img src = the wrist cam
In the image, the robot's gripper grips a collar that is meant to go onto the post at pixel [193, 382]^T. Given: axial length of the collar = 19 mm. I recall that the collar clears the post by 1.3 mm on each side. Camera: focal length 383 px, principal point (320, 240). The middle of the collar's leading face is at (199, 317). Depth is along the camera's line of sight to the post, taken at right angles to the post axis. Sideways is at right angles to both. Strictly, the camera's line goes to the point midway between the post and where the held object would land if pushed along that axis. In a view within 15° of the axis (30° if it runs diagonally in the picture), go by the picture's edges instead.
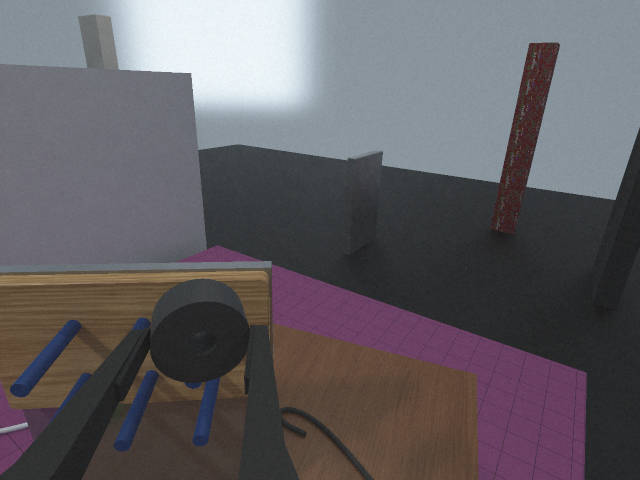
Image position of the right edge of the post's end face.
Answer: (201, 383)
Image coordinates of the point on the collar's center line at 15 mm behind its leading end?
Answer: (201, 337)
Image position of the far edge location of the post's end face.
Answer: (191, 388)
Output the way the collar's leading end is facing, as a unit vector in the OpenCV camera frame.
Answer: [-0.34, -0.37, 0.87]
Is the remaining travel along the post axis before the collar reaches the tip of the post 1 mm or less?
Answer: No
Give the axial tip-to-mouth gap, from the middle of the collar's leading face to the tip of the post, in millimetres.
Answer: 11 mm
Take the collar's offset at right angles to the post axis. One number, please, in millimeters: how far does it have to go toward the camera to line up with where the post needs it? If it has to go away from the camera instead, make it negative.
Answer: -46 mm
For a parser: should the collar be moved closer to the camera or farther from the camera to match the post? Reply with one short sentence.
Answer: It should be moved farther from the camera.
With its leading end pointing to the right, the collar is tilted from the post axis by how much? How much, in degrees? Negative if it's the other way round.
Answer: -13
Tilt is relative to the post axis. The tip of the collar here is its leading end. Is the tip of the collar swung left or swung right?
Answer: It's swung left.
